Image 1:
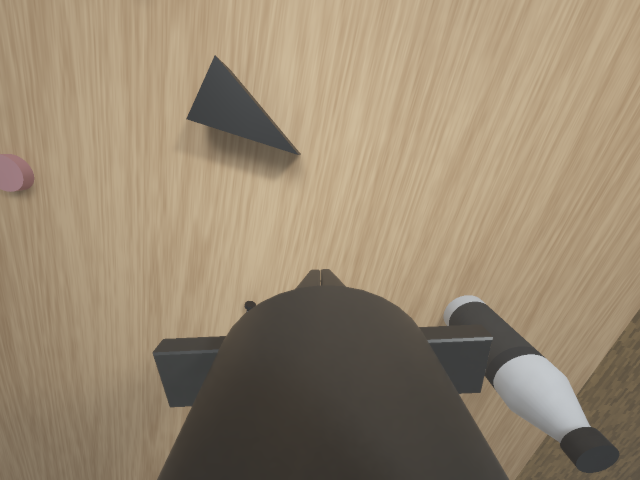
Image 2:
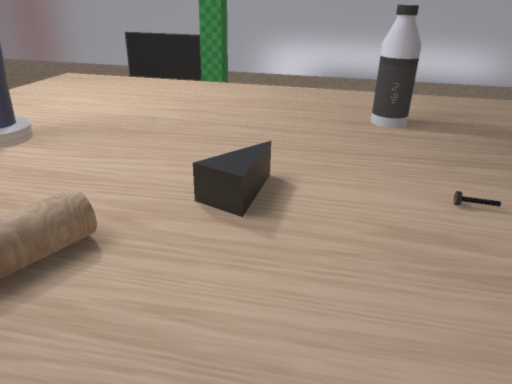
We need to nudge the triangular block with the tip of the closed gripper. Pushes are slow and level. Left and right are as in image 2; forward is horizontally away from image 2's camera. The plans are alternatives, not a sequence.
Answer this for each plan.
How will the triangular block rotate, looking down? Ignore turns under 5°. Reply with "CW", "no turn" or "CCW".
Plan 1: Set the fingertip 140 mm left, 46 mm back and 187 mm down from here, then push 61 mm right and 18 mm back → CW
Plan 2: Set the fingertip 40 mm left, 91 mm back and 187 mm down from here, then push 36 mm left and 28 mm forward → CCW
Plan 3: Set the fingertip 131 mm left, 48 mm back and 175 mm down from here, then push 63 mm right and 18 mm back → CW
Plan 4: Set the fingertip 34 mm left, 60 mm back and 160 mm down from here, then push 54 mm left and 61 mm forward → CCW
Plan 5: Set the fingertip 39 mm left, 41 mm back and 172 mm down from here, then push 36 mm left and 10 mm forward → CCW
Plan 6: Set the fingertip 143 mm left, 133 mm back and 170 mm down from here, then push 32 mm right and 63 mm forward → CW
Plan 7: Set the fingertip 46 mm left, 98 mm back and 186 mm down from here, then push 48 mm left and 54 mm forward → CCW
